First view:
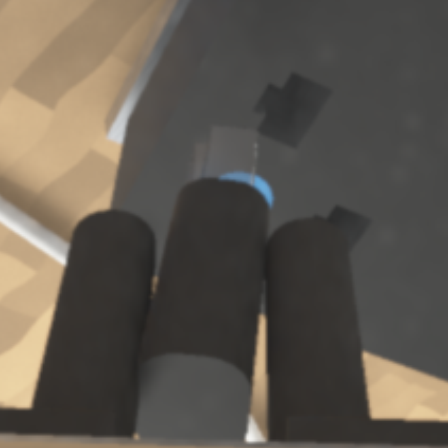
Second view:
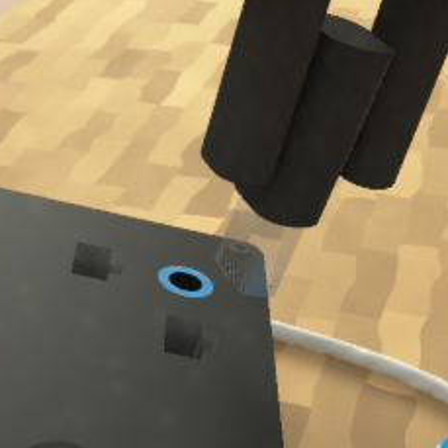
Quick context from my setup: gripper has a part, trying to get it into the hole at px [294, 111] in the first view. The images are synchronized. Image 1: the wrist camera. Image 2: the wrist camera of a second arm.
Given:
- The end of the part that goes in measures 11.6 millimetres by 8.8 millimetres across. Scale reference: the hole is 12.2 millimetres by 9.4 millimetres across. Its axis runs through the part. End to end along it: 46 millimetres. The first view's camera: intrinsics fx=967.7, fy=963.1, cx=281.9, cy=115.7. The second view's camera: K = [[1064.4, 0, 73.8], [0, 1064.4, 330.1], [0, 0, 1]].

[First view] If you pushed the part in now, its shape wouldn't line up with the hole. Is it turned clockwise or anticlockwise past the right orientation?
It's turned anticlockwise past it.
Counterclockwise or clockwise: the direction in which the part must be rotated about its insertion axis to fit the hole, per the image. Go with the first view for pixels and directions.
clockwise
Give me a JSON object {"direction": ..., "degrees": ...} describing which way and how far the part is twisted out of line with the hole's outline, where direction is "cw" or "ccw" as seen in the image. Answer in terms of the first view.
{"direction": "ccw", "degrees": 23}
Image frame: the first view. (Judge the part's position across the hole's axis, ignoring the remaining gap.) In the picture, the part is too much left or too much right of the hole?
Too much left
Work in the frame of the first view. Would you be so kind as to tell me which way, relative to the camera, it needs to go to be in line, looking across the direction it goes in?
Toward the camera
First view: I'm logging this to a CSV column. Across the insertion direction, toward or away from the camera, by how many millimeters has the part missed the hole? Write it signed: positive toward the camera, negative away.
-1
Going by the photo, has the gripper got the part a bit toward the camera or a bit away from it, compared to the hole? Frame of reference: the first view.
A bit away from the camera, 1 mm.
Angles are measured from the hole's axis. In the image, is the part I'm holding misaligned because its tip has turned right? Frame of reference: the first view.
Yes
